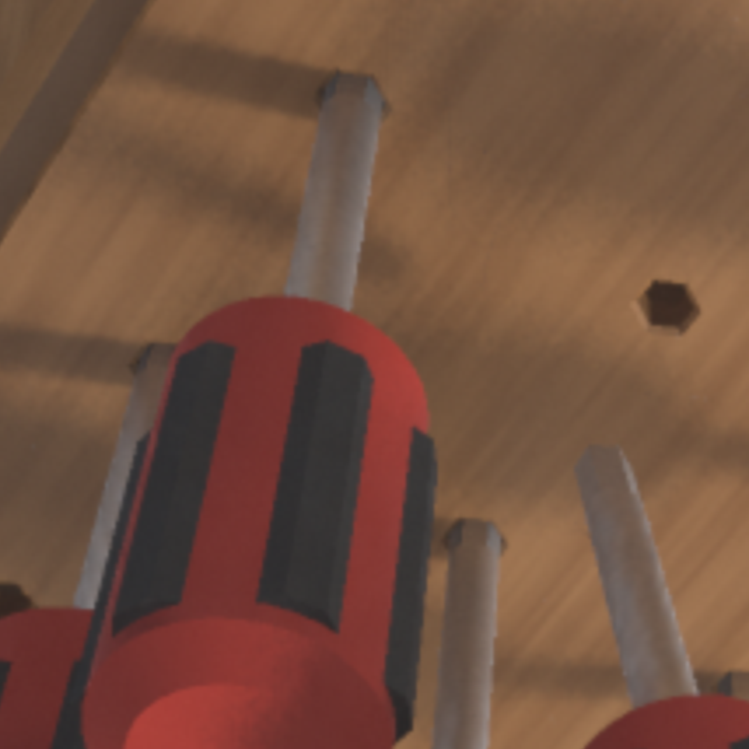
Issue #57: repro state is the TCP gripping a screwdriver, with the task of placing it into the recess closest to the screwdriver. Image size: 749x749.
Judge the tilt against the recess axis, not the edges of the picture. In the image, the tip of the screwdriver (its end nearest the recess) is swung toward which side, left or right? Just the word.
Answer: left
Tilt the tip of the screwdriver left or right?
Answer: Right
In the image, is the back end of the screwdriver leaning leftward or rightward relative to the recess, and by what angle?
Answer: Rightward, 7°
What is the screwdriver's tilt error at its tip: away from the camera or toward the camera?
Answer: The tip is off by 8° away from the camera.
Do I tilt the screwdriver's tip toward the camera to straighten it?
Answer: Yes.
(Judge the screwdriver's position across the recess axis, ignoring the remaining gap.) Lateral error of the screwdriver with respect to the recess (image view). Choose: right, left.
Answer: Left
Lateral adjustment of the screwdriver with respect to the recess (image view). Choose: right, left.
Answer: Right
